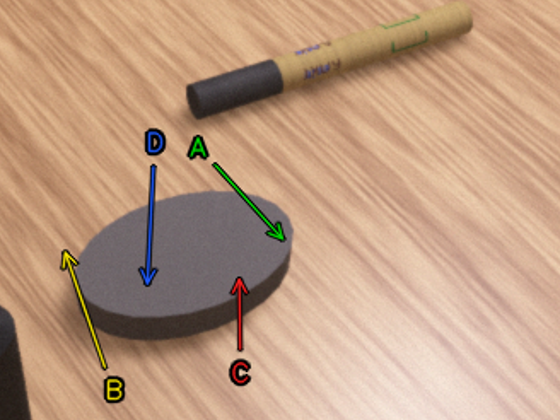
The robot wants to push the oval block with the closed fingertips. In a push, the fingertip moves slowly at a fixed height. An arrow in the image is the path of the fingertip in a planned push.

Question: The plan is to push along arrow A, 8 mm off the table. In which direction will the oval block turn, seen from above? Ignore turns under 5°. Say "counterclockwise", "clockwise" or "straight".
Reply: clockwise
